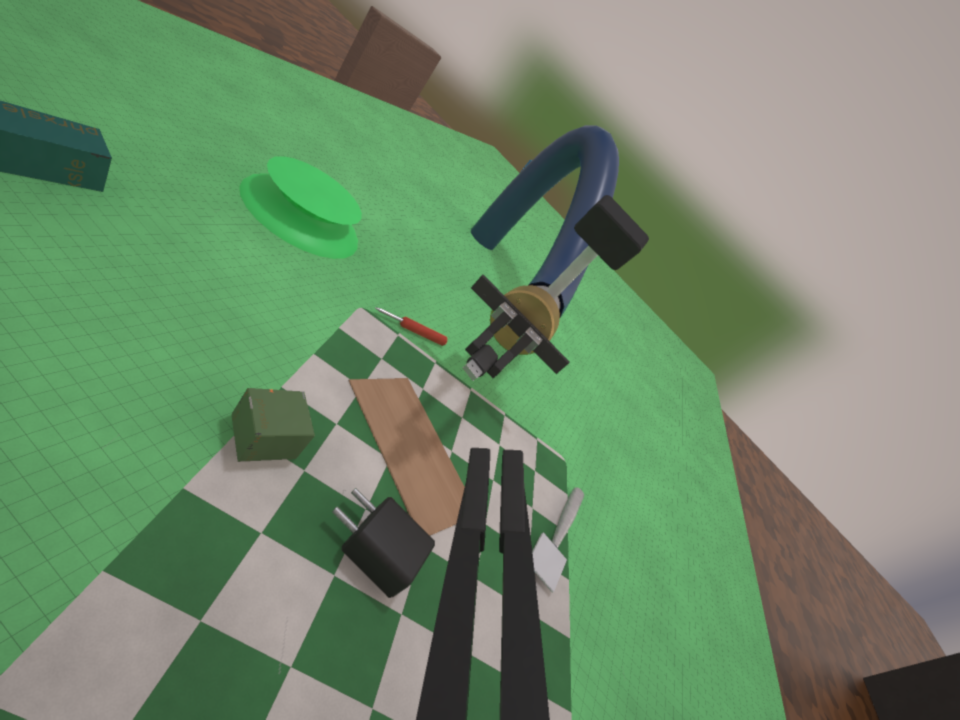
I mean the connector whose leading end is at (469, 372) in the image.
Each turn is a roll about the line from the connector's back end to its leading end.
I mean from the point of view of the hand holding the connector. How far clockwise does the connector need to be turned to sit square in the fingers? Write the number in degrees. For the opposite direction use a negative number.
8
